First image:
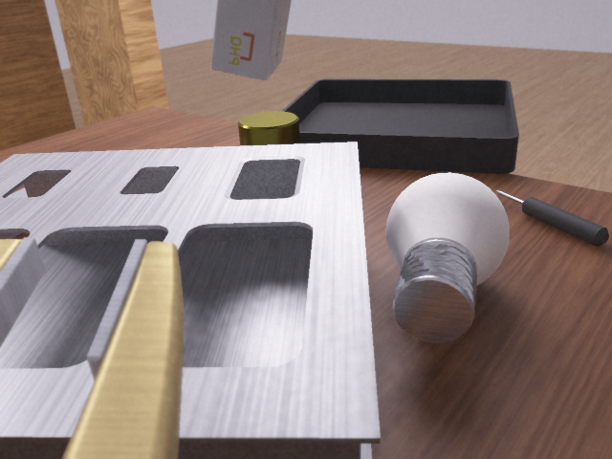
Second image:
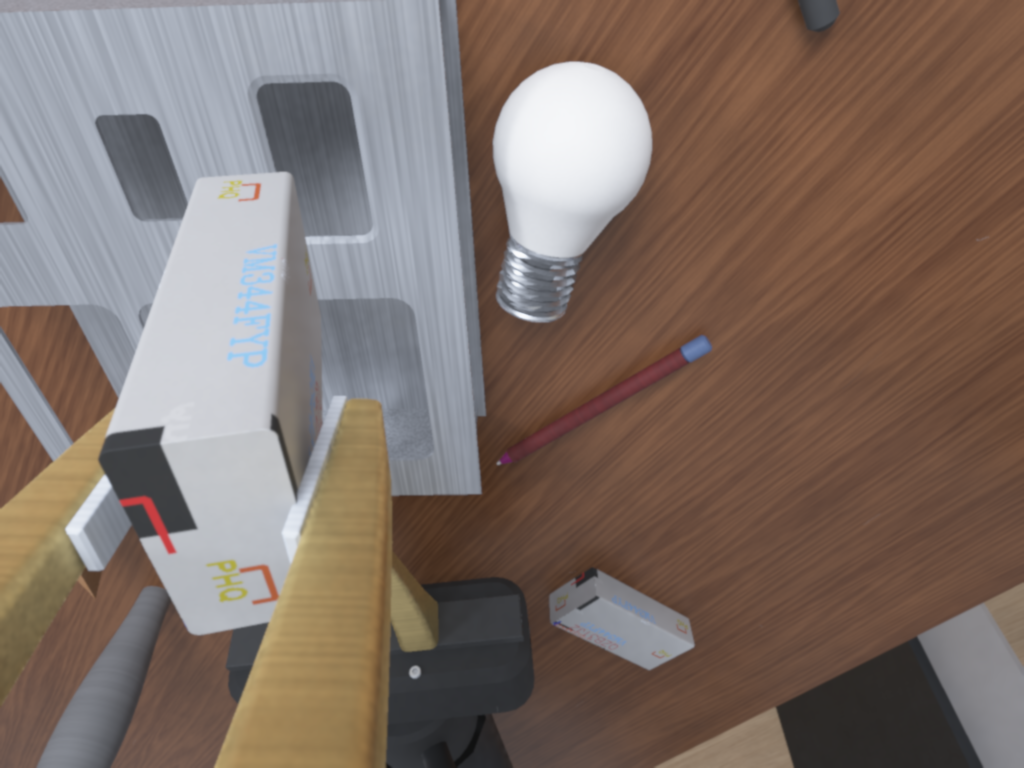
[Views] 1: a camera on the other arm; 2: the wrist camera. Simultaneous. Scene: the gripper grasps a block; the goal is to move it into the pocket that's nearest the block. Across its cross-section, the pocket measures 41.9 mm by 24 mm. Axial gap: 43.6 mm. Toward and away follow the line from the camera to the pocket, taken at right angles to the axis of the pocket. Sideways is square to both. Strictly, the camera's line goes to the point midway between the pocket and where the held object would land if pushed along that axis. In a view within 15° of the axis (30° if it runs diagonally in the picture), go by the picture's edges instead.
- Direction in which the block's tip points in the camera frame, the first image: [-0.18, 0.87, 0.45]
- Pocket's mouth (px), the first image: (267, 175)
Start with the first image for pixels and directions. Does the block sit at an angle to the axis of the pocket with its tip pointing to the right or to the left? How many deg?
13° left
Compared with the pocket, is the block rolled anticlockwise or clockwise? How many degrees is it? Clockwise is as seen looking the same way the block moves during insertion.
2° clockwise
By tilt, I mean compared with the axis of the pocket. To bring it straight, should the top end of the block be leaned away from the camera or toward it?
Lean it 2 degrees away from the camera.
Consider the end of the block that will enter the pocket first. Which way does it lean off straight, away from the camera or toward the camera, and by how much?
Away from the camera, 2°
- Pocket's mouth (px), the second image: (317, 166)
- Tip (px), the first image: (248, 64)
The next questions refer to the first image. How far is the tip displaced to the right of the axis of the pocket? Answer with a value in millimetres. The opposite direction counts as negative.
-3
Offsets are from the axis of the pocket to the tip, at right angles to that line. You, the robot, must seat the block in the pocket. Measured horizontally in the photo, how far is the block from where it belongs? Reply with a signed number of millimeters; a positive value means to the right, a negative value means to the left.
-3 mm
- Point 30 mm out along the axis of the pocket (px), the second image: (287, 214)
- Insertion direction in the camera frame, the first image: [0.06, 0.89, 0.45]
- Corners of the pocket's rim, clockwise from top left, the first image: (245, 158), (300, 156), (293, 196), (227, 198)
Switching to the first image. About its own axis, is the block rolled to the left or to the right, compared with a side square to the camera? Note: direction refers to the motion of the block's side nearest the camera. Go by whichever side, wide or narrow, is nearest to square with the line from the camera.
Left
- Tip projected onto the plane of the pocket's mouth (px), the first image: (259, 179)
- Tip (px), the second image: (263, 256)
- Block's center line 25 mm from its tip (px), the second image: (256, 316)
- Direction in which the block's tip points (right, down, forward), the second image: [-0.23, -0.61, 0.76]
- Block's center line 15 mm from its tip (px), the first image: (254, 20)
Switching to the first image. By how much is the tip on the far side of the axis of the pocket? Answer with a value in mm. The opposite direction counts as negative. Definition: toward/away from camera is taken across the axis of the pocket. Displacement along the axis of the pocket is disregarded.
-3
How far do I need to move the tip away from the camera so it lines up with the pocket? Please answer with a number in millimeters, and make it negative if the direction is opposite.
+3
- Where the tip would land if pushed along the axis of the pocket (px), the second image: (311, 179)
